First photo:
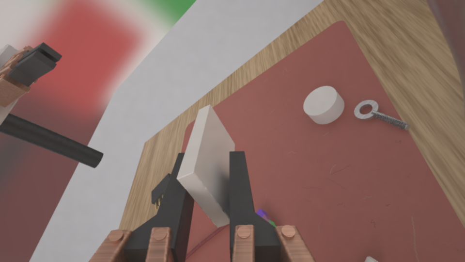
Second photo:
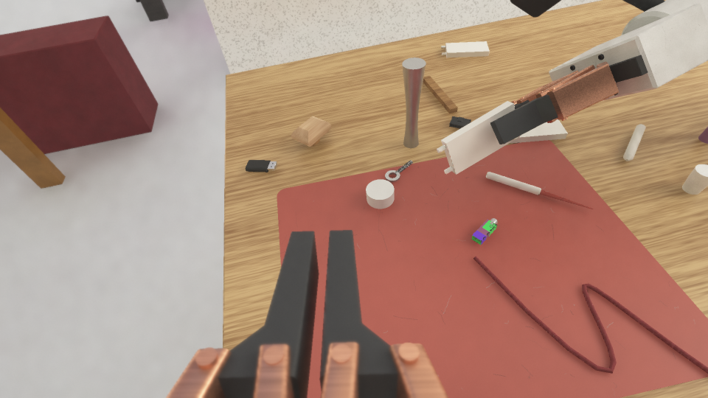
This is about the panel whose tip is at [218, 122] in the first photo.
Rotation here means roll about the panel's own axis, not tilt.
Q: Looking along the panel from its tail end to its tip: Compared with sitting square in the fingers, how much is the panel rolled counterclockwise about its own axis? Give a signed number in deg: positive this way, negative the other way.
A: +26
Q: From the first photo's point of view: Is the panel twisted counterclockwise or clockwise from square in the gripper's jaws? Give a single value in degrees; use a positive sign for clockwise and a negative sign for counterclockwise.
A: -26
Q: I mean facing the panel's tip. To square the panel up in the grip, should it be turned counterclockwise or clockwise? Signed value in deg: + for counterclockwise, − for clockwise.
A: +26
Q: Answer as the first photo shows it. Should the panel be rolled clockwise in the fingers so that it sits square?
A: Yes
